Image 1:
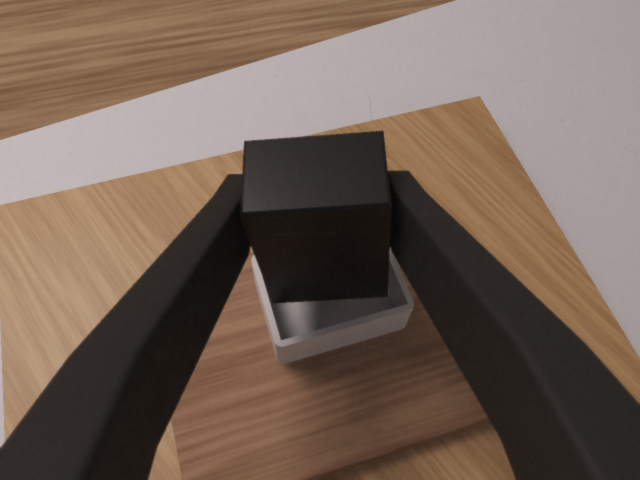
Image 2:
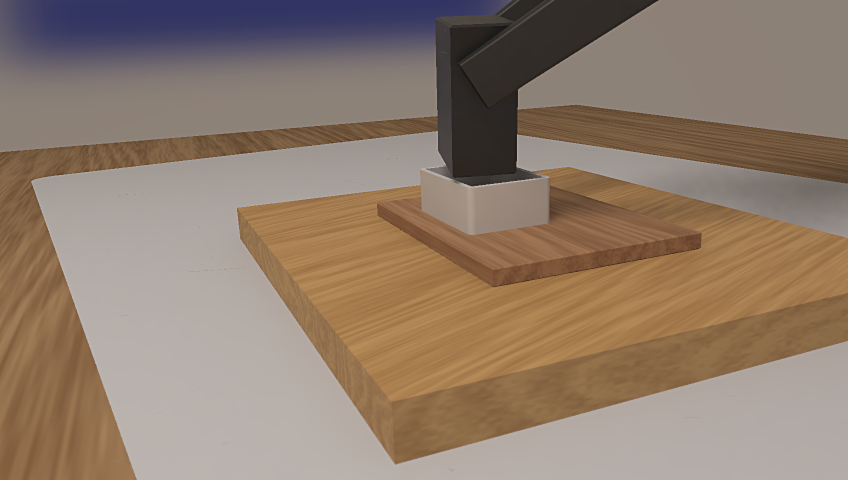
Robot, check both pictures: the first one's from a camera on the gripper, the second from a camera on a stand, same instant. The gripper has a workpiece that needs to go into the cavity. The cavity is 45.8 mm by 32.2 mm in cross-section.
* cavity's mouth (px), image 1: [331, 281]
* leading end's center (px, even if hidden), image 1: [328, 268]
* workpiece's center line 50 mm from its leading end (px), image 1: [316, 185]
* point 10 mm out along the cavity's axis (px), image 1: [332, 268]
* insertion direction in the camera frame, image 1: [-0.02, 0.51, 0.86]
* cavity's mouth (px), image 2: [481, 172]
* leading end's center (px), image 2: [475, 163]
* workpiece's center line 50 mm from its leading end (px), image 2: [474, 38]
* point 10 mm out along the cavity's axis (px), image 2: [481, 148]
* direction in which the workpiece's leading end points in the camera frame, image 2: [0.03, 0.93, 0.37]
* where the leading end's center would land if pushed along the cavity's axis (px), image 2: [475, 173]
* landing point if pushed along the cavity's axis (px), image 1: [328, 273]
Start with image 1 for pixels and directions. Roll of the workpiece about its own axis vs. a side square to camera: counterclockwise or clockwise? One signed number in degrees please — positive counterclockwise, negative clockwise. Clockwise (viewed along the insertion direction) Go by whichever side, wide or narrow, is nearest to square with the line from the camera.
-6
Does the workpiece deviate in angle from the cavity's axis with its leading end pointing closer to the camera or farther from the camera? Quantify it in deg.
farther, 1°
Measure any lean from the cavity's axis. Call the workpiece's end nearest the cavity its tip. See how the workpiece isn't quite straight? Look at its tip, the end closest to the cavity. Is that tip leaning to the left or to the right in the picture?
Right
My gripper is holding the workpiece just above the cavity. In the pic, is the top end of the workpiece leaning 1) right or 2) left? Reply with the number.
2
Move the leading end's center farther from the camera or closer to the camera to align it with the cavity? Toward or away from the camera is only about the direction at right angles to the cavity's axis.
closer
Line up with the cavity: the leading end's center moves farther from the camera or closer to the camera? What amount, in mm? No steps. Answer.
closer, 3 mm
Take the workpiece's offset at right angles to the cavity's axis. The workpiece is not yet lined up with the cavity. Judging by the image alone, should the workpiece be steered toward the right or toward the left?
Toward the right
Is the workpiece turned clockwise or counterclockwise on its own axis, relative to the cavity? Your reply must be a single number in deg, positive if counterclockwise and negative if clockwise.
-16
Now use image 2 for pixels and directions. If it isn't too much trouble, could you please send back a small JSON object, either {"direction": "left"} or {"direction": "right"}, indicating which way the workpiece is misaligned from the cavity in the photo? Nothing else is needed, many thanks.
{"direction": "left"}
